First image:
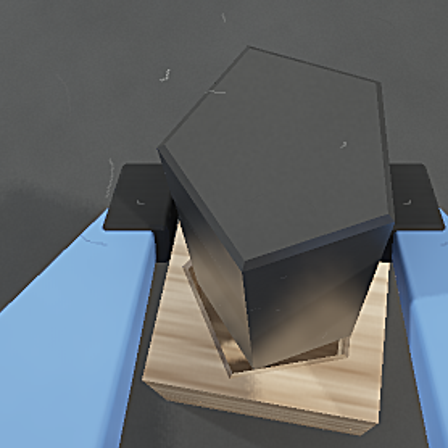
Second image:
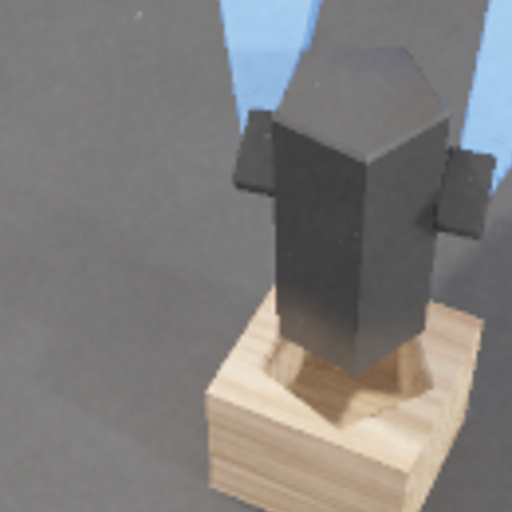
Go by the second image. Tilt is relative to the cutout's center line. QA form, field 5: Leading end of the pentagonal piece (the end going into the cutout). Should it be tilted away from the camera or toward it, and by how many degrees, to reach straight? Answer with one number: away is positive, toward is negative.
-2°
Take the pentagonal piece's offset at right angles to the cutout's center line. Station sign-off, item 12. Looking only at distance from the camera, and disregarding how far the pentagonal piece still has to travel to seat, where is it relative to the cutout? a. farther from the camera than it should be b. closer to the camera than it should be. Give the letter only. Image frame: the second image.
a
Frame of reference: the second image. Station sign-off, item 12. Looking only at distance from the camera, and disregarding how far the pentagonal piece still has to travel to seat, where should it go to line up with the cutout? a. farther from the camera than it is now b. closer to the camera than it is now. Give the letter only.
b
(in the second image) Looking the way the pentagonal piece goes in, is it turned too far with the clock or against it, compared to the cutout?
Against it
